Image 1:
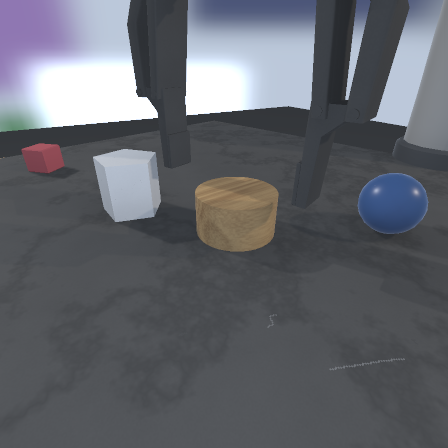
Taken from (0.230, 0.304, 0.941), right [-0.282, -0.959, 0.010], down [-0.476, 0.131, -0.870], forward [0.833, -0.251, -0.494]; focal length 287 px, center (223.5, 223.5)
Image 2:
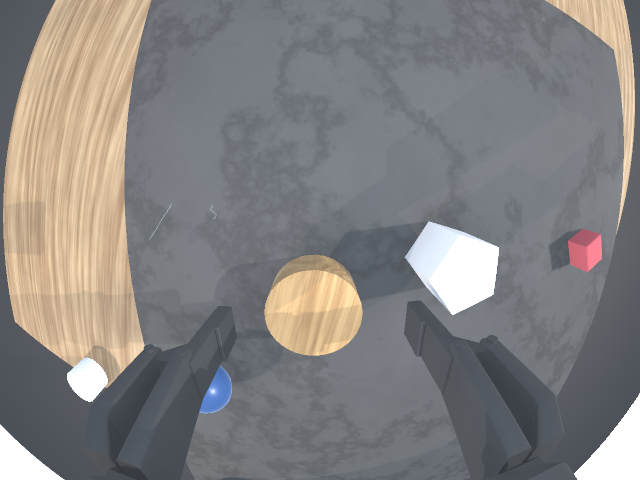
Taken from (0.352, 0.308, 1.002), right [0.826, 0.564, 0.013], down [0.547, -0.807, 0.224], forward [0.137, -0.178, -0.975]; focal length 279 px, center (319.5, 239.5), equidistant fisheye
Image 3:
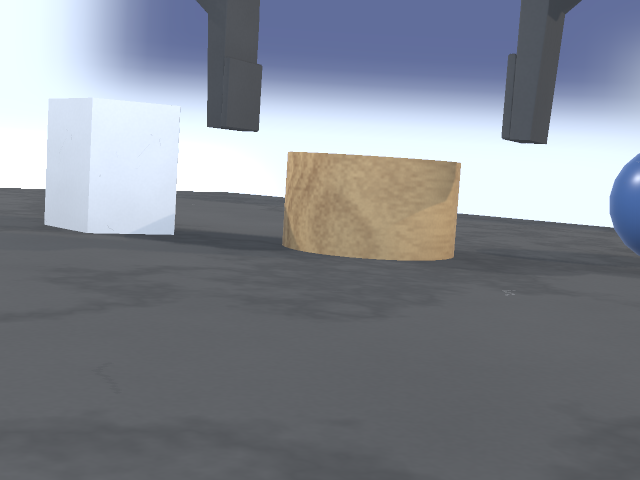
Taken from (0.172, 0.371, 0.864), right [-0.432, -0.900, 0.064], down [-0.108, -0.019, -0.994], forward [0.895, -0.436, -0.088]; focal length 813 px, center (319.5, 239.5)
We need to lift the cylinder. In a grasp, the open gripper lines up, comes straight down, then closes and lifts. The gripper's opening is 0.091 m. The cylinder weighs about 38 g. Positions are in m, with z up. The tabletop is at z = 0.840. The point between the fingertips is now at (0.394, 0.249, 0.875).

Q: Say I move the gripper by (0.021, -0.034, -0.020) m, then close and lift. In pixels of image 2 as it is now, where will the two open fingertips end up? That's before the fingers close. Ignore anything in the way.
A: (247, 358) and (386, 355)

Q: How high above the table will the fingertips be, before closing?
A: 0.015 m

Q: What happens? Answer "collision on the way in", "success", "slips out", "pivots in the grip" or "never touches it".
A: never touches it
